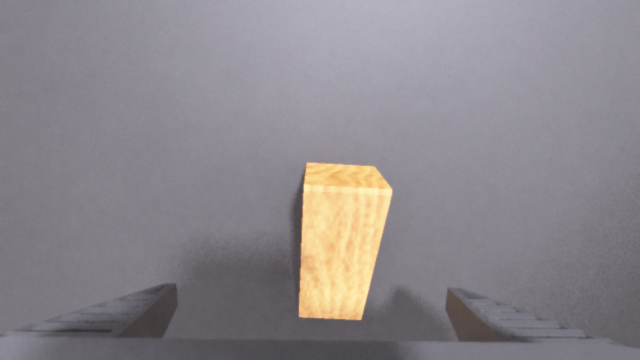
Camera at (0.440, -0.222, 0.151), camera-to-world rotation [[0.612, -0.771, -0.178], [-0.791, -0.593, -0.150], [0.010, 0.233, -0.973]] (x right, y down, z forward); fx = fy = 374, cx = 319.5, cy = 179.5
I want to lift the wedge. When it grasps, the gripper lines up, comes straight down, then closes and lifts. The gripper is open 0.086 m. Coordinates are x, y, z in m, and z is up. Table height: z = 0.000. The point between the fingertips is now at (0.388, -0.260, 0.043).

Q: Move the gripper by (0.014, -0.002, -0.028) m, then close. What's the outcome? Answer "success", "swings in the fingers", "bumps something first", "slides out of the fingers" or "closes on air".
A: success

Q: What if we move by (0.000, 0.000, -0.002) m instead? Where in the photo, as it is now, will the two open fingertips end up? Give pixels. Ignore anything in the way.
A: (179, 291) and (445, 294)

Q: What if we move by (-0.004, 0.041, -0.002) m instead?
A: (61, 228) and (340, 232)

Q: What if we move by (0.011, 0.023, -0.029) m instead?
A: (170, 199) and (396, 203)

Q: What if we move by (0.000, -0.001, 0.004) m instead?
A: (175, 302) and (452, 306)

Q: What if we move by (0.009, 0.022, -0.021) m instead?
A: (159, 212) and (398, 216)

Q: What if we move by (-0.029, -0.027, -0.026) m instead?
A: (216, 347) and (425, 350)
